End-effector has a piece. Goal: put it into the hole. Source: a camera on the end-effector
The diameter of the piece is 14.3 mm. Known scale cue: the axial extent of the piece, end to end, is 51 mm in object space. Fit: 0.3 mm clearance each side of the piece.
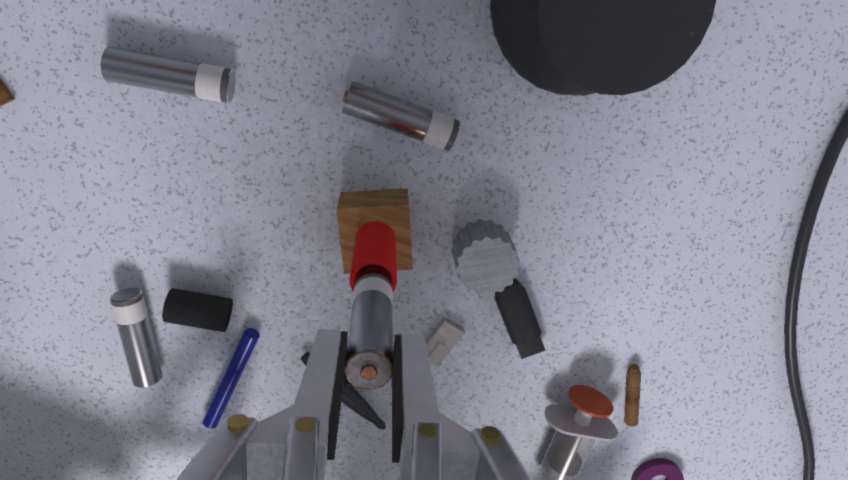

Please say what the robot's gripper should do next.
It's lined up and straight, so slide it straight in.

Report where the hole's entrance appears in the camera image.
(373, 281)

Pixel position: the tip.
(373, 290)

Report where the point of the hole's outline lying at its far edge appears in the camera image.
(372, 298)

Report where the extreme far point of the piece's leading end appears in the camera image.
(372, 307)

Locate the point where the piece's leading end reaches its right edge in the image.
(392, 291)

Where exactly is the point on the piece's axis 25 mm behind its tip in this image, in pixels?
(371, 325)

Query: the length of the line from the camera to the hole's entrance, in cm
22.7 cm

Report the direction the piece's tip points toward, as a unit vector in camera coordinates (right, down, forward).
[-0.05, -0.39, 0.92]

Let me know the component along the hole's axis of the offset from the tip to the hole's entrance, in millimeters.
7.4

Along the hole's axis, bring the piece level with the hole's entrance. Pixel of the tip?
(373, 281)
